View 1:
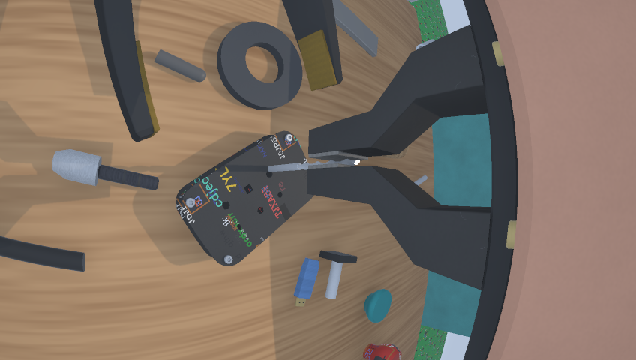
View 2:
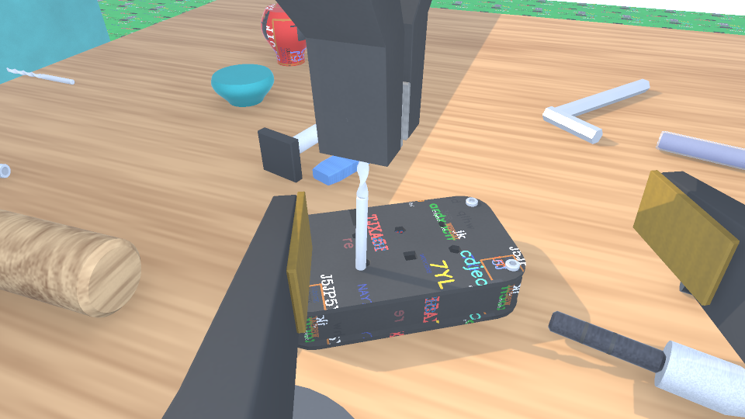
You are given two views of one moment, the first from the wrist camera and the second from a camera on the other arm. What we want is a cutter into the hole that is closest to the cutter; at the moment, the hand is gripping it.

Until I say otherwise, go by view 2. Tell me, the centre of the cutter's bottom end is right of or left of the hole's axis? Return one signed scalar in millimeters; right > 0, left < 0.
-1.2

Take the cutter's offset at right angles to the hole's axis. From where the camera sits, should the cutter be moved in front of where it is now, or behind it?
behind

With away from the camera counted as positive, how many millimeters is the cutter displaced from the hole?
-2.5 mm

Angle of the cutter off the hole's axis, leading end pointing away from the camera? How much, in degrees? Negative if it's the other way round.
1

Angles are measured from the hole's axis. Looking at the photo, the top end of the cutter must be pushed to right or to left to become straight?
left

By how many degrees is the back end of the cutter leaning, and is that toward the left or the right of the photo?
2°, toward the right.
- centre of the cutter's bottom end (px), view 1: (269, 169)
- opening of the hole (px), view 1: (269, 174)
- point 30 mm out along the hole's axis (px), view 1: (306, 172)
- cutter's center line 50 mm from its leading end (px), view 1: (338, 163)
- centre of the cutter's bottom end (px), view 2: (360, 267)
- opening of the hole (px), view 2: (364, 262)
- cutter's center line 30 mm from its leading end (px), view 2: (362, 185)
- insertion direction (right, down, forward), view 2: [0.00, 0.80, 0.59]
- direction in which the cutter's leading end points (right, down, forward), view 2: [-0.03, 0.80, 0.60]
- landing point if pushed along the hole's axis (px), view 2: (360, 268)
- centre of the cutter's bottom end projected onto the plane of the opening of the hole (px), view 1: (269, 169)
